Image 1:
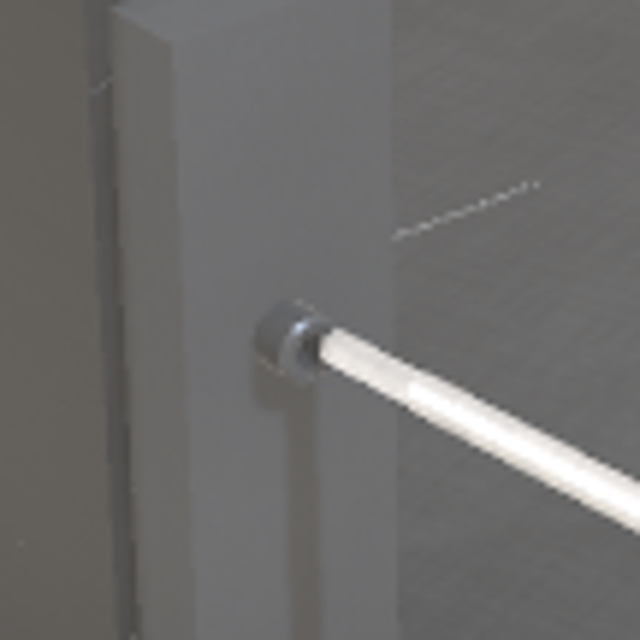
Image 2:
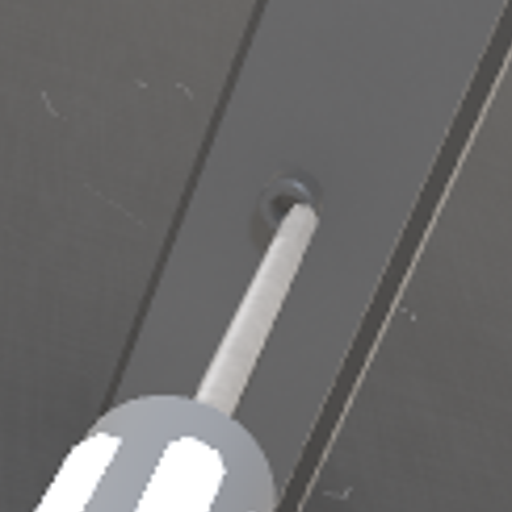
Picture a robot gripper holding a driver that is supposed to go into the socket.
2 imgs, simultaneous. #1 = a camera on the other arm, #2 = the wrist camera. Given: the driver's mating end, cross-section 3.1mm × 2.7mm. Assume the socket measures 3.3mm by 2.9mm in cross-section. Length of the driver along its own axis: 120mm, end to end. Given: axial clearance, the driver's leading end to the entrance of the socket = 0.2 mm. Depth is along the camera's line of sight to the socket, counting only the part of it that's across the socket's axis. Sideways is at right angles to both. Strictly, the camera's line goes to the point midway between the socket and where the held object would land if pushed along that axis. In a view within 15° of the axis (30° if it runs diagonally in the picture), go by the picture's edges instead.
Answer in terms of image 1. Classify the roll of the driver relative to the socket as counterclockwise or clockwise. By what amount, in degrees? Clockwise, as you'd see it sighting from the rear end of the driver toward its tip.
Hard to tell from this view: somewhere between 3° clockwise and 29° counterclockwise. A closer look or another angle would help.
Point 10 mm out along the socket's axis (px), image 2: (260, 243)
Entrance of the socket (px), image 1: (312, 351)
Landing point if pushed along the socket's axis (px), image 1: (331, 345)

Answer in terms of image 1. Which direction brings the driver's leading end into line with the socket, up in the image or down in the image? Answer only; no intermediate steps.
Down

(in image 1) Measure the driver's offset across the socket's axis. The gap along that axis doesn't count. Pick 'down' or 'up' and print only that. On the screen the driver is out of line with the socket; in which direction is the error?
up
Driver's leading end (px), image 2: (301, 218)

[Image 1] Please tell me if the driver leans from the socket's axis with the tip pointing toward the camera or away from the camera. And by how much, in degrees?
Toward, 1°
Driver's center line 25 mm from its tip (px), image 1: (564, 468)
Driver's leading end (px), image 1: (333, 346)
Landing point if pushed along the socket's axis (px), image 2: (302, 217)

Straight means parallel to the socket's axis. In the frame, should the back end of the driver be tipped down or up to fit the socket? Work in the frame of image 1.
down
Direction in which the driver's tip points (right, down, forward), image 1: [-0.56, -0.34, 0.75]
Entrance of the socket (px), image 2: (285, 209)
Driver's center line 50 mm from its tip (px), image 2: (197, 438)
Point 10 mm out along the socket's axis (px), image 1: (395, 404)

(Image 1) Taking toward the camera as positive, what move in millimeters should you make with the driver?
1.3 mm

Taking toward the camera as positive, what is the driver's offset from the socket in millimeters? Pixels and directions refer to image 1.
-1.3 mm
